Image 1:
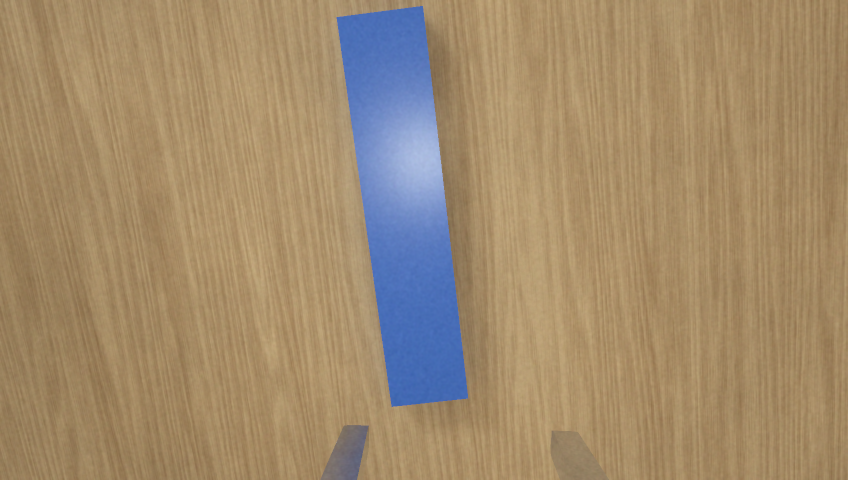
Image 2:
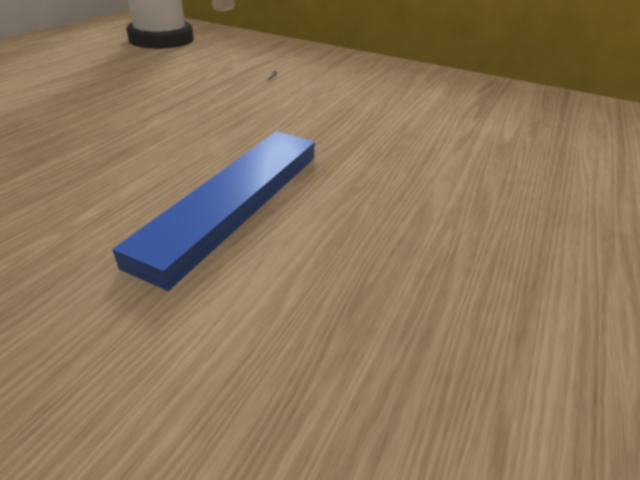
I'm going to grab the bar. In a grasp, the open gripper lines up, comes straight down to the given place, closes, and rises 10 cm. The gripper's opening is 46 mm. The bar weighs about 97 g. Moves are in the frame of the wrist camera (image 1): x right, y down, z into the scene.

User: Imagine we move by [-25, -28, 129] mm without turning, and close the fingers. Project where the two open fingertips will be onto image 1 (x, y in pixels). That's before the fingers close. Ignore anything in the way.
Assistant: [344, 284] and [439, 286]

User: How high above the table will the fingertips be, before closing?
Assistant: 7 mm

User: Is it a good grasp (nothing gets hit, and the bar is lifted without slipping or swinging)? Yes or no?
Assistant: No

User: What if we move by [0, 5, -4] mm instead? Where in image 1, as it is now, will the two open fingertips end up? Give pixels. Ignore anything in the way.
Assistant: [367, 461] and [554, 466]

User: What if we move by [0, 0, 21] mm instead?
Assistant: [375, 411] and [534, 415]

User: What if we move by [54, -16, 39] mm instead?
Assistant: [548, 343] and [690, 347]

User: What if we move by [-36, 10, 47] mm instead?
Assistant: [274, 417] and [411, 421]

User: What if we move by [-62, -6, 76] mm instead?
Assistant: [228, 350] and [346, 353]

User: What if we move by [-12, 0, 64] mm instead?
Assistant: [353, 375] and [479, 378]
